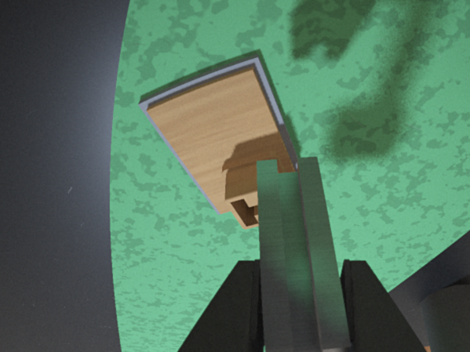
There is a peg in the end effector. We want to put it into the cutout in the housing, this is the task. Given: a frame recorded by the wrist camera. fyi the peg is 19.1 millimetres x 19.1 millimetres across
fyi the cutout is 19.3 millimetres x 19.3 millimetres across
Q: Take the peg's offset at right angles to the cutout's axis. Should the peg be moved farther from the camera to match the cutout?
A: Yes
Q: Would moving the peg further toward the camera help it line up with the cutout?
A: No
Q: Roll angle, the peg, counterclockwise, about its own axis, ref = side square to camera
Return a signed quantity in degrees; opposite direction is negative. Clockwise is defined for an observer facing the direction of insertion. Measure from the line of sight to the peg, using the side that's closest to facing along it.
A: -2.4
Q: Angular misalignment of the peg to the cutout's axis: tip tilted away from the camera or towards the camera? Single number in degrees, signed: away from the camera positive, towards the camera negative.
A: 0.0
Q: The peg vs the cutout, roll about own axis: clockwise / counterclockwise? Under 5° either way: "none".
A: clockwise
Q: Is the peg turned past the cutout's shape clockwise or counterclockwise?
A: clockwise
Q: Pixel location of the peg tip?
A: (287, 179)
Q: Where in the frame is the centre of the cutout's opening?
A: (258, 209)
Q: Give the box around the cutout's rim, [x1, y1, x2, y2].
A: [231, 191, 283, 226]
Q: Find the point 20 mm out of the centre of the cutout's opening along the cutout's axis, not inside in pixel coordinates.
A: (259, 246)
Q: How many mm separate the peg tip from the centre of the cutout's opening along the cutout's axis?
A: 19 mm
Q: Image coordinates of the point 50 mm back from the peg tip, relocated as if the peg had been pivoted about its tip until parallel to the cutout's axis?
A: (303, 320)
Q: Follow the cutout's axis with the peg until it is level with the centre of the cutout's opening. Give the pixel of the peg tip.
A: (284, 143)
